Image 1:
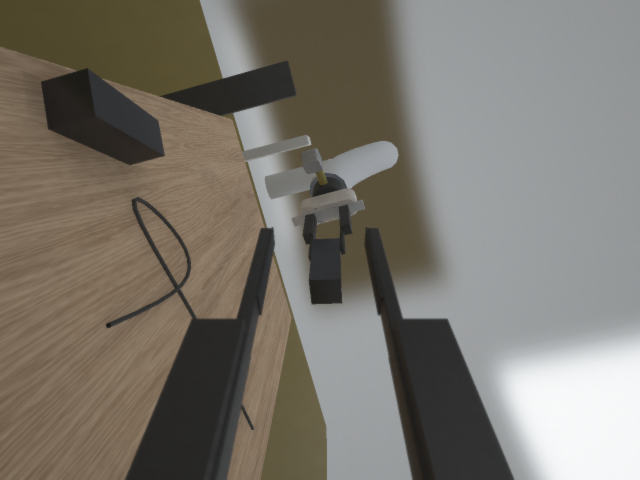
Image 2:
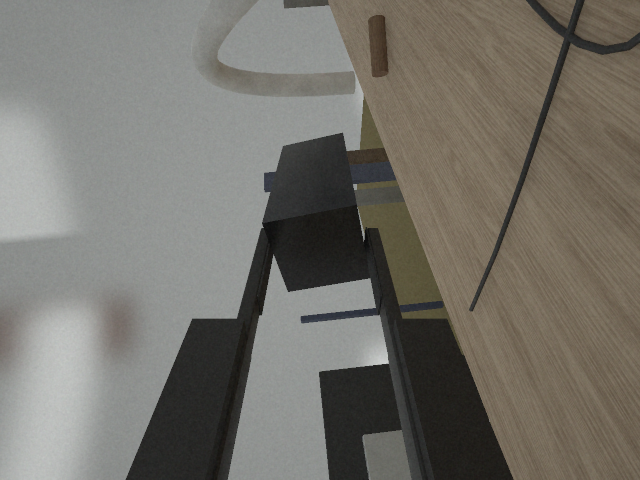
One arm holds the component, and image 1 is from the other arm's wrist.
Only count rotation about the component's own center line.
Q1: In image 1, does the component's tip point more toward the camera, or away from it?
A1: Toward
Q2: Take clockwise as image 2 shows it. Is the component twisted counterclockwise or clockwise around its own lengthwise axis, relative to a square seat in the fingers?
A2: Counterclockwise
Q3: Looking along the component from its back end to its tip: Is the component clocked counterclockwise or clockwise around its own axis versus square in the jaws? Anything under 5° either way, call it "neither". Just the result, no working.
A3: Counterclockwise
